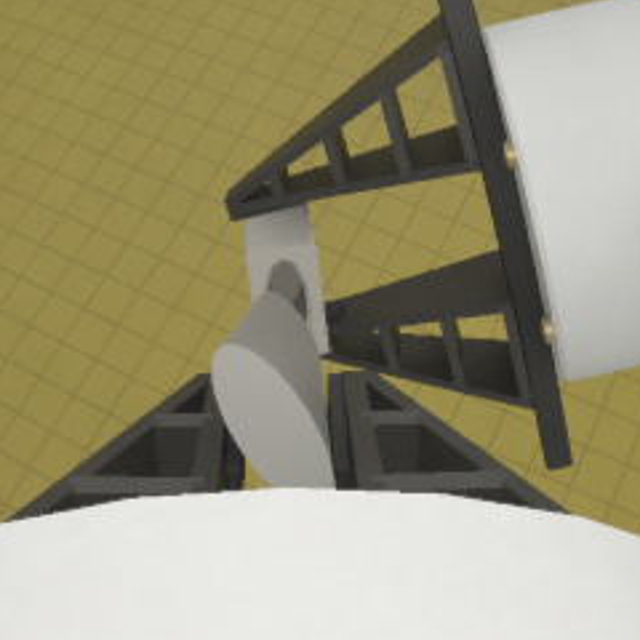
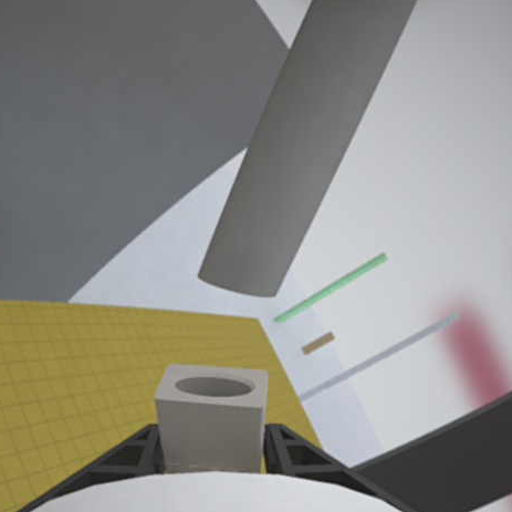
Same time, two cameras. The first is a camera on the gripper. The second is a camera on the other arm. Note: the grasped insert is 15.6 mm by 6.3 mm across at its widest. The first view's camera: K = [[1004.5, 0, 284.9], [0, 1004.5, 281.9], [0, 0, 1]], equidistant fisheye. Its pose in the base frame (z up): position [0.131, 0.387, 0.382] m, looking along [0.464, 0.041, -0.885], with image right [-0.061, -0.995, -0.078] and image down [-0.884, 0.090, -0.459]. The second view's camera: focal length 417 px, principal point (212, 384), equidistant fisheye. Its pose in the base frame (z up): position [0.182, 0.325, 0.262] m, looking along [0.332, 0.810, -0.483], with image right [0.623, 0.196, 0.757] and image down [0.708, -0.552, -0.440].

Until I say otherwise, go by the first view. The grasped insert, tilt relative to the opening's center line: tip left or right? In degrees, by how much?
Right, 2°
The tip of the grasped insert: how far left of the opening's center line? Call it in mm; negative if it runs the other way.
0.4
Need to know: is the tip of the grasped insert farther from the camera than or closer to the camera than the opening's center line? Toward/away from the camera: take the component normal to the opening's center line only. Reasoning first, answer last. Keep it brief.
The first view: tip at (289, 334), opening at (288, 304)
The second view: tip at (238, 285), opening at (212, 384)
Let g be the gap along the axis, d the offset away from the first view's camera, and s the offset to the right in the first view
s ≈ -0.4 mm
In the first view it looks 4.7 mm out along the axis: 0.43 g + 0.9 d = 4.7
In the second view it looks 17.1 mm out along the axis: 0.8 g + 0.12 d - 0.59 s = 17.1
Solving: g = 21.9 mm, d = -5.2 mm
So: Closer
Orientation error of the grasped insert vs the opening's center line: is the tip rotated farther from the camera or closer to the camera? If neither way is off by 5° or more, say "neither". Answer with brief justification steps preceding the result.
If it were straight, the grasped insert would be seen about 27° from end-on
It's seen about 6° from end-on
Its back end leans 27 - 6 = 21° closer to the camera, so its tip points farther from the camera
So: Farther
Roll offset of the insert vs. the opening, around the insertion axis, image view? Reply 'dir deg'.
ccw 25
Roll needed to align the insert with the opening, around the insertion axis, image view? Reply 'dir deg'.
cw 25
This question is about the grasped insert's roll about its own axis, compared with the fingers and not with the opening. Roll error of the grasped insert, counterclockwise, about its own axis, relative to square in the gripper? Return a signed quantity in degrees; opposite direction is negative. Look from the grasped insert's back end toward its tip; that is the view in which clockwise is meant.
31
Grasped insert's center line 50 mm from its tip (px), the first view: (281, 379)
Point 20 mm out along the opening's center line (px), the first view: (294, 357)
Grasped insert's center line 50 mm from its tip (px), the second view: (358, 18)
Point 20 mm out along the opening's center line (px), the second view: (209, 294)
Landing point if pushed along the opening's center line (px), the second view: (238, 385)
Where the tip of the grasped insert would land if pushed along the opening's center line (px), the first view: (282, 277)
